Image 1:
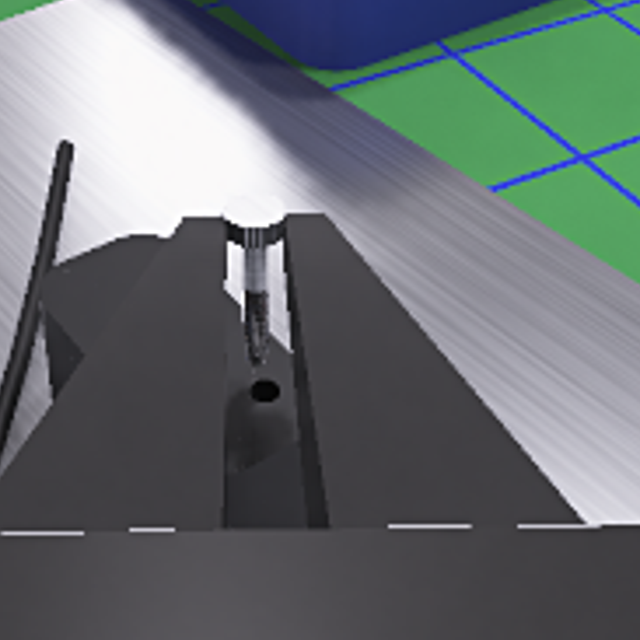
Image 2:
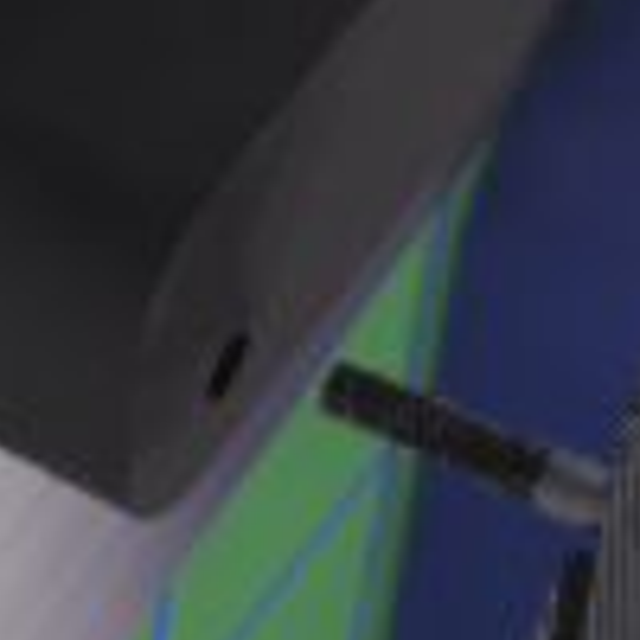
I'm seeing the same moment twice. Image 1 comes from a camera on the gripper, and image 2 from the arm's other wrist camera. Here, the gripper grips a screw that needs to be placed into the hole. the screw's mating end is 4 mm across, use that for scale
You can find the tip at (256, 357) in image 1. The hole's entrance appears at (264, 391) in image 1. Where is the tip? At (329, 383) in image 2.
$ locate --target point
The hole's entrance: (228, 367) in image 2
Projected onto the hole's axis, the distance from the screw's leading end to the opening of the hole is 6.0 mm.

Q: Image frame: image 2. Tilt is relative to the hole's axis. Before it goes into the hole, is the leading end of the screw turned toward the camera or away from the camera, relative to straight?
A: toward
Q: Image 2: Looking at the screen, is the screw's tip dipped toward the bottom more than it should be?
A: Yes
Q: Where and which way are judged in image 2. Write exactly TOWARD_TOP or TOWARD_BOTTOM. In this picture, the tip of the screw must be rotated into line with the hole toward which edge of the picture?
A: TOWARD_TOP
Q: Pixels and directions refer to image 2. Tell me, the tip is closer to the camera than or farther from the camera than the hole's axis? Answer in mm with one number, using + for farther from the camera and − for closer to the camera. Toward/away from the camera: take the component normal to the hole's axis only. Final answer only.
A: 0.9
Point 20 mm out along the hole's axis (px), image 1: (266, 299)
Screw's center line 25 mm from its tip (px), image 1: (255, 229)
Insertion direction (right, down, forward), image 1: [-0.01, 0.83, 0.56]
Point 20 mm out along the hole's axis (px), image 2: (513, 507)
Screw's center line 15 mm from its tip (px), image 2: (551, 479)
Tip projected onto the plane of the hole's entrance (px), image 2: (245, 342)
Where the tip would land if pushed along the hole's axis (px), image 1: (256, 384)
